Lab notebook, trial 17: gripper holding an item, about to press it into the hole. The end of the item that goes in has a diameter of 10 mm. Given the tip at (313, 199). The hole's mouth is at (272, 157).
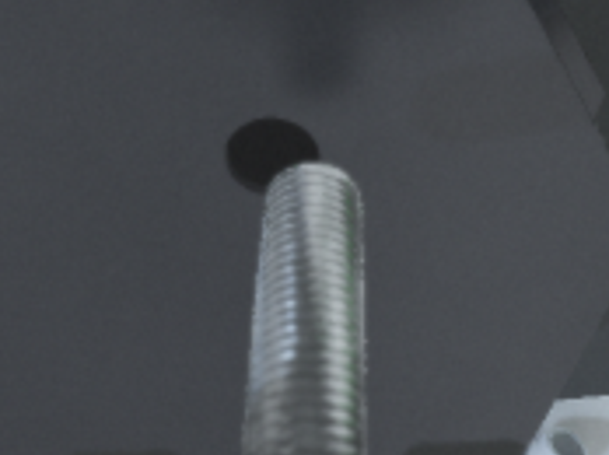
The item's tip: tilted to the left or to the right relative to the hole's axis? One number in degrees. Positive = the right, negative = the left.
-1

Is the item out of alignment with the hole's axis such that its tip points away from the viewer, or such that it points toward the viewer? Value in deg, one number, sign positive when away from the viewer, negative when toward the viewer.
1

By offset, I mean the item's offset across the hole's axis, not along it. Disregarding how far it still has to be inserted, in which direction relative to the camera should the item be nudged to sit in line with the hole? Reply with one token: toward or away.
away

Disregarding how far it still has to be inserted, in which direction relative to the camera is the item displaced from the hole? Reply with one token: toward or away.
toward

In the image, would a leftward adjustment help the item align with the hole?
Yes

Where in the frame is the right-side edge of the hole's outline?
(319, 161)

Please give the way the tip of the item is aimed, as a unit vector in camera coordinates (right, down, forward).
[0.05, -0.62, 0.78]

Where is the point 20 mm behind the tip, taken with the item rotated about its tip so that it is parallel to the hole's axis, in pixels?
(305, 337)

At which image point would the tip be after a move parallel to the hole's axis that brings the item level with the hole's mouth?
(317, 128)
